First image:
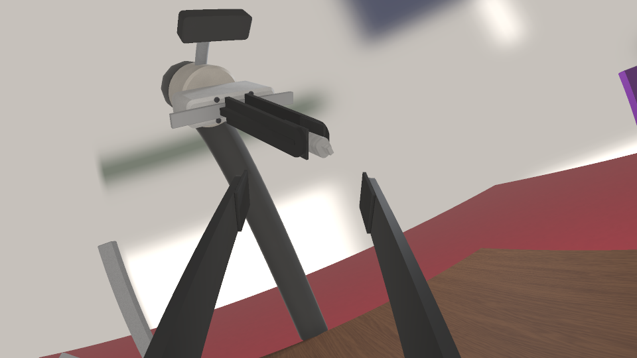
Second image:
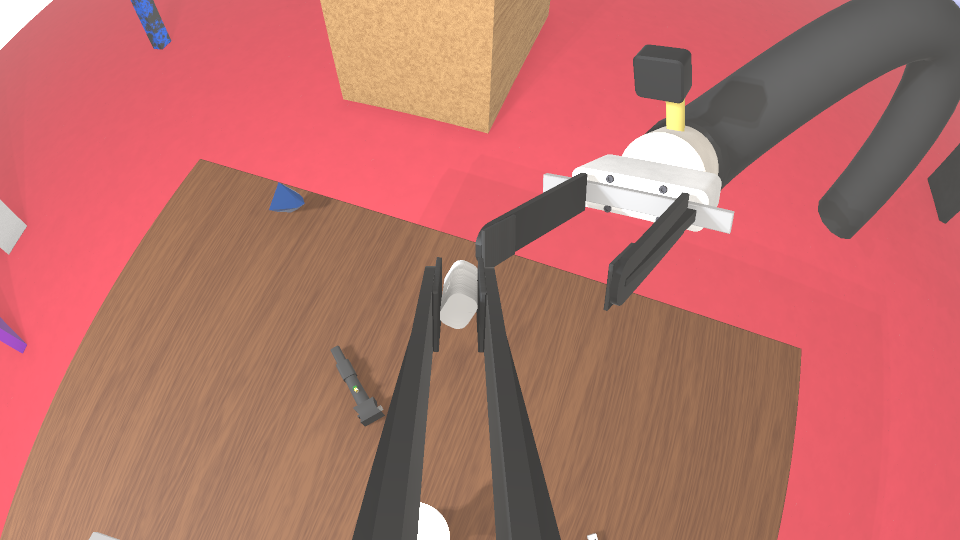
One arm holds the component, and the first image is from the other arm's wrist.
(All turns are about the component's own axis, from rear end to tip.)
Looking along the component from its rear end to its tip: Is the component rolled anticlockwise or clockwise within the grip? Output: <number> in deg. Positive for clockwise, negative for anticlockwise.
+28
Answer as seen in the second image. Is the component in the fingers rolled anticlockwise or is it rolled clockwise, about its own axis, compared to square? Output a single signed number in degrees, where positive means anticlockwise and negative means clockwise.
-28
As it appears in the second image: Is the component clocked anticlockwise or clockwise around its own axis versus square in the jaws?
clockwise
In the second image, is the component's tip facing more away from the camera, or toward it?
away
